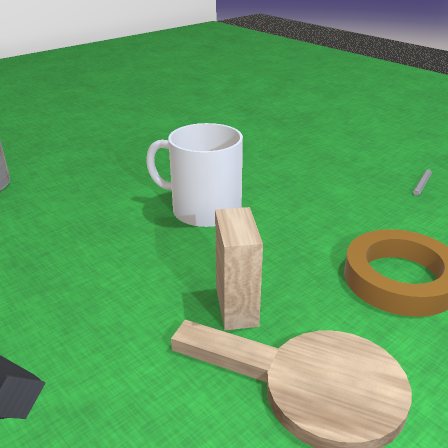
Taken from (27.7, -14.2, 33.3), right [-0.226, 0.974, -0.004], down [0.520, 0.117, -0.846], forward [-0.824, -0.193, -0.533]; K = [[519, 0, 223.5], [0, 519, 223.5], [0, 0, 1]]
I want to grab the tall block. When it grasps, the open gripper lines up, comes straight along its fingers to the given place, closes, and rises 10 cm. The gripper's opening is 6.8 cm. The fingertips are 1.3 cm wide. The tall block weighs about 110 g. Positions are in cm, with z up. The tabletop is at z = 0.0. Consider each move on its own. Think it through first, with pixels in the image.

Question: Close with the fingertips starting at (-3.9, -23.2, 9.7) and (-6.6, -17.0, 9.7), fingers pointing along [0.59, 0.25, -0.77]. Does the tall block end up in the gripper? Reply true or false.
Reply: Open fingertips: (203, 256) and (288, 247)
Their height above the table: 9.7 cm
Way in: clear.
Between the pads: nothing. They close 0.8 cm to the side of it.
Answer: false

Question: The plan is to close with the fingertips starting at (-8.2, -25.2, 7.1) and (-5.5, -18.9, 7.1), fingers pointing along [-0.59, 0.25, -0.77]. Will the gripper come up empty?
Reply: Open fingertips: (195, 249) and (260, 277)
Their height above the table: 7.1 cm
Way in: clear.
The fingers overlap it by 1.7 cm from their tips.
They meet a corner or a slope.
That's too steep for friction to hold.
Answer: Yes

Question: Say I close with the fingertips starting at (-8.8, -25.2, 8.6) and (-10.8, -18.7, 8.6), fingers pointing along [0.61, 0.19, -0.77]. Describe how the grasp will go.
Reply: Open fingertips: (196, 231) and (274, 227)
Their height above the table: 8.6 cm
Way in: clear.
The fingers overlap it by 1.3 cm from their tips.
Width at the pads: 3.3 cm
Once gripped, the pads press on it head-on.
Weight: about 110 g
Center of mass: (237, 268)
The pads can hold that.
Answer: It's held firmly, and lifts cleanly.
